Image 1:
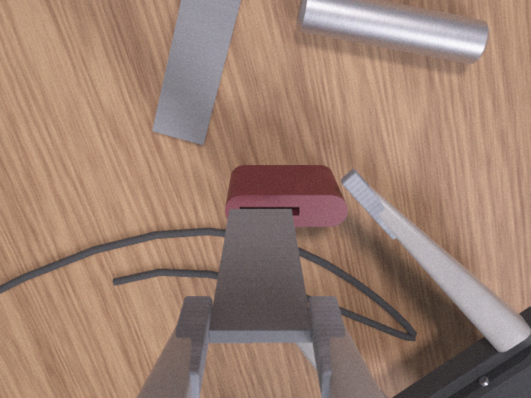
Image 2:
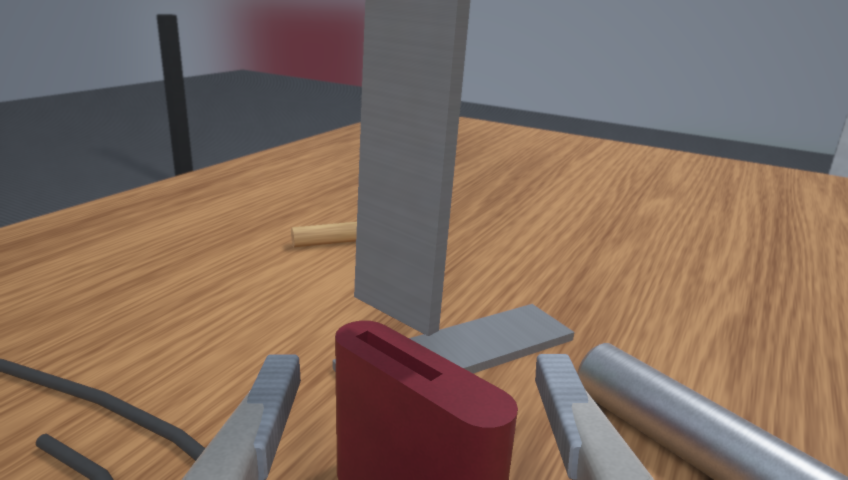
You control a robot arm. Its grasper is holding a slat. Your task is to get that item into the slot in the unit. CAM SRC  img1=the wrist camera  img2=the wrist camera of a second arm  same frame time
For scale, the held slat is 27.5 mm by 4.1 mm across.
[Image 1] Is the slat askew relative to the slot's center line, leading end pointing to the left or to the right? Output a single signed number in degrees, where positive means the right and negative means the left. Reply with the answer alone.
0
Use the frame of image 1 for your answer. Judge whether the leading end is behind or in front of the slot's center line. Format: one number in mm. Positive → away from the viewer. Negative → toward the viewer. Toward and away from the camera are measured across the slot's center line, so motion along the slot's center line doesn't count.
-2.9
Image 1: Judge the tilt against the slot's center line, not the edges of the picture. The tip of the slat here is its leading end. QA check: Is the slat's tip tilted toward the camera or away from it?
The tip is tilted 3° away from the camera.
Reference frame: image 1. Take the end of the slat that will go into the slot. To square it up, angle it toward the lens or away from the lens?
Toward the lens
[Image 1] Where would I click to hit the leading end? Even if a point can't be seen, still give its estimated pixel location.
(260, 213)
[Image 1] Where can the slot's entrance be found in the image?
(269, 211)
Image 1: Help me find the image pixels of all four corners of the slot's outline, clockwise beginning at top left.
(239, 206), (299, 206), (299, 215), (239, 215)
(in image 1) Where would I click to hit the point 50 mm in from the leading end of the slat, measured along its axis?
(260, 260)
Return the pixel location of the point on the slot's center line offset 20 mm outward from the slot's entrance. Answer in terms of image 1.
(270, 228)
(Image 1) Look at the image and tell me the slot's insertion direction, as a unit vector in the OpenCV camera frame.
[-0.01, -0.35, 0.94]
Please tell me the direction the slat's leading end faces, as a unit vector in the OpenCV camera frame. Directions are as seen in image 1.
[-0.01, -0.31, 0.95]
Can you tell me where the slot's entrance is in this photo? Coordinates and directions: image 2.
(397, 354)
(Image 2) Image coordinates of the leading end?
(394, 313)
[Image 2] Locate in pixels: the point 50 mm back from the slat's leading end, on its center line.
(407, 123)
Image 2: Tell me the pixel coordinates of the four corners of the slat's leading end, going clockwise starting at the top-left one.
(354, 297), (365, 293), (438, 331), (428, 336)
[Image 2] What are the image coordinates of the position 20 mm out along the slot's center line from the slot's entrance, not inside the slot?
(399, 286)
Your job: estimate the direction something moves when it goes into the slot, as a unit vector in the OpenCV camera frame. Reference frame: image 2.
[-0.05, 0.92, 0.39]
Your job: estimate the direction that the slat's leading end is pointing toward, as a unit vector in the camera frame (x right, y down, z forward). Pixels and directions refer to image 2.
[-0.07, 0.93, 0.36]
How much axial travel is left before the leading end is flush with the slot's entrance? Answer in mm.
9.3 mm
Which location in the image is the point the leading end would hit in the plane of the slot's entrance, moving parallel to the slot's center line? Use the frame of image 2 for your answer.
(393, 344)
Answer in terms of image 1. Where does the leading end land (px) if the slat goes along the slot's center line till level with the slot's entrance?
(260, 205)
